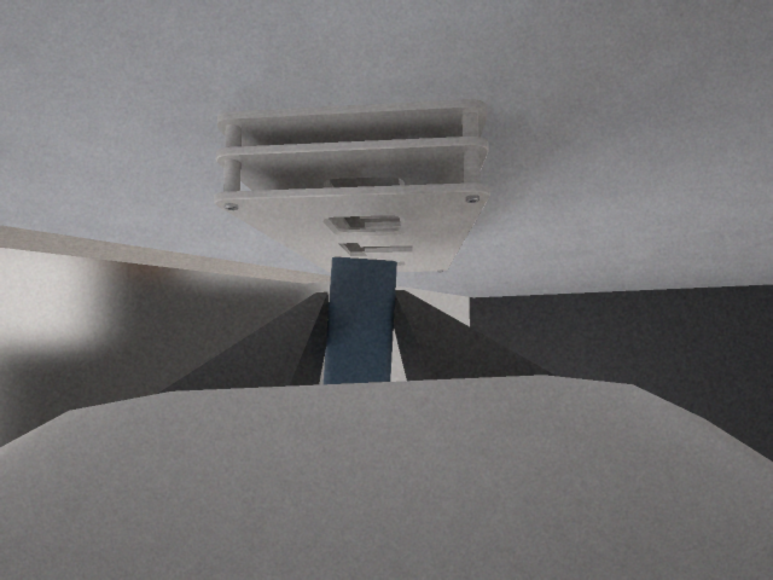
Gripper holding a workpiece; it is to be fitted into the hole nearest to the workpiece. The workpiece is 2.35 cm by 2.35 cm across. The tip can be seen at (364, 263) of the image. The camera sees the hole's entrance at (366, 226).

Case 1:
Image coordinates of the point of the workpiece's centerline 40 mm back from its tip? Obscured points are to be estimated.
(357, 369)

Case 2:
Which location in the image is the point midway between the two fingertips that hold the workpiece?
(361, 308)

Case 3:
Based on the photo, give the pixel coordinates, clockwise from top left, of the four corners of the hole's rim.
(325, 218), (398, 216), (401, 233), (340, 235)

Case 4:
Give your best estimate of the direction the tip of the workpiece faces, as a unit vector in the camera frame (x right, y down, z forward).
[0.06, -0.99, 0.09]

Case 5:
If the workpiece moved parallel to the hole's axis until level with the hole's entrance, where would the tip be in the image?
(364, 223)

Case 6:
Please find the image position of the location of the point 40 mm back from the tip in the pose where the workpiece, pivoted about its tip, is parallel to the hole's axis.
(364, 369)

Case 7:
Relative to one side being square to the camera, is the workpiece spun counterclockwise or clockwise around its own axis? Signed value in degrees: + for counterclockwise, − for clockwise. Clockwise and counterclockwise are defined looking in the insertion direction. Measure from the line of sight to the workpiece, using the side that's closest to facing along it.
0

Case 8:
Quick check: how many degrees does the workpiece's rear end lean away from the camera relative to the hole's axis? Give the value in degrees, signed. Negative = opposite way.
1

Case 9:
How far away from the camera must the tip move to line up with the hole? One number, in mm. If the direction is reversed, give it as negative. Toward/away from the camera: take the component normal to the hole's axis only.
5

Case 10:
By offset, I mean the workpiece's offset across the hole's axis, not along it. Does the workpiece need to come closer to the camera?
No.

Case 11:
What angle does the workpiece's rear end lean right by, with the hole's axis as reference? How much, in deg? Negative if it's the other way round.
-4

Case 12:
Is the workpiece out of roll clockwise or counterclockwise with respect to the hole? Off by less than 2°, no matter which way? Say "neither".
Clockwise
